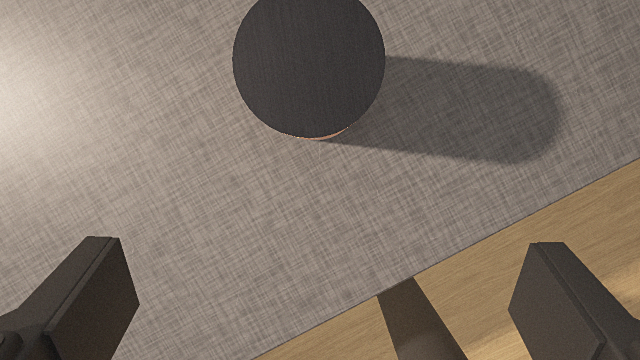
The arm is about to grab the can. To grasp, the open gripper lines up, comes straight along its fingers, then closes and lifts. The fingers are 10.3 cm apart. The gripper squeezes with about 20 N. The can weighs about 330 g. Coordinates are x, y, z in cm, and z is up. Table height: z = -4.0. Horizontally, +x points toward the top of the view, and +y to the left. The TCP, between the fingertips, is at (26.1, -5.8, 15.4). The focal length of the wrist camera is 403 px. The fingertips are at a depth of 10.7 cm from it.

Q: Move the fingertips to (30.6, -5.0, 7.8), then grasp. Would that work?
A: No

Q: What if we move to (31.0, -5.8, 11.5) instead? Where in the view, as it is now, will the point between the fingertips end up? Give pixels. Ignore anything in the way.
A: (323, 104)

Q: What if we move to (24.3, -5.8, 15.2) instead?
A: (323, 336)
